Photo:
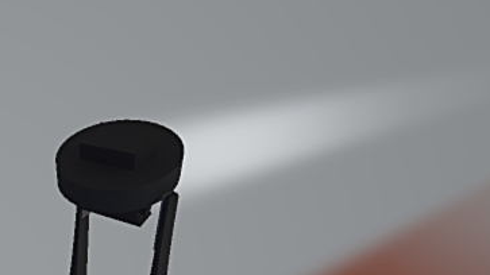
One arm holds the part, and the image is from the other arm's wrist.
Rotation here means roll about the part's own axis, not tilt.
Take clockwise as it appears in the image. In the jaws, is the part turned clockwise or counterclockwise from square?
Counterclockwise
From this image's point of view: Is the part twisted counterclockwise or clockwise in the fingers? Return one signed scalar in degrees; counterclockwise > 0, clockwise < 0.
13
